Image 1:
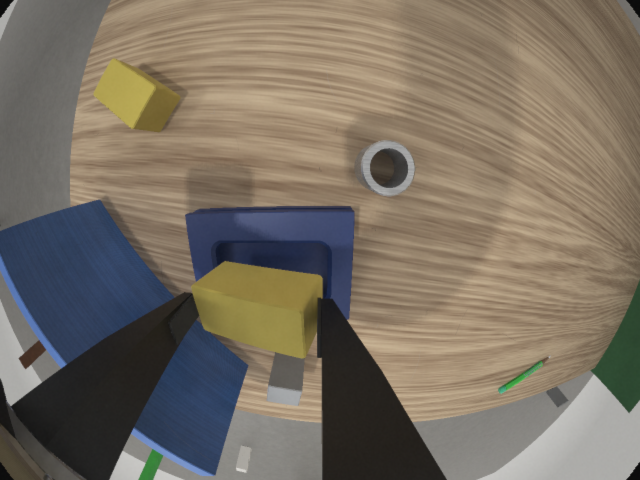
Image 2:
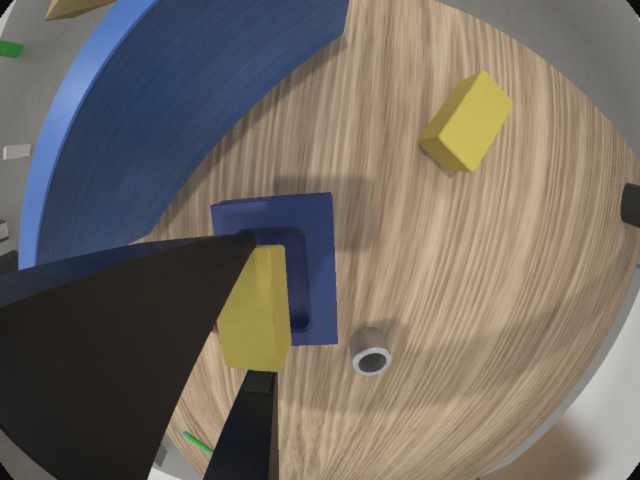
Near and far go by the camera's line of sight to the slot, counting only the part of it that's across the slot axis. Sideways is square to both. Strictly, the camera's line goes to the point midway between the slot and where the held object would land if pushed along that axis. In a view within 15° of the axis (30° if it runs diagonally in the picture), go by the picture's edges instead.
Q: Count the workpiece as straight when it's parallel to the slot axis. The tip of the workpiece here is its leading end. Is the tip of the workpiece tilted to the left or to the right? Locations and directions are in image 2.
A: The tip is tilted to the right.

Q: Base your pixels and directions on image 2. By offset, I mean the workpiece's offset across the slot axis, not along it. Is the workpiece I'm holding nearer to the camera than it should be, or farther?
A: It's farther than it should be.

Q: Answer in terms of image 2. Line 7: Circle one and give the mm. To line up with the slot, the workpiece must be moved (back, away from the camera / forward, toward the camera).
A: Forward, toward the camera, 3.8 mm

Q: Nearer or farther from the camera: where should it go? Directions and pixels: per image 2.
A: nearer

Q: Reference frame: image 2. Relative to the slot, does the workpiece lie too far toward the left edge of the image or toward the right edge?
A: It lies too far toward the left edge.

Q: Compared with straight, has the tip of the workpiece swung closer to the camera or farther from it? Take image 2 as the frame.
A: farther
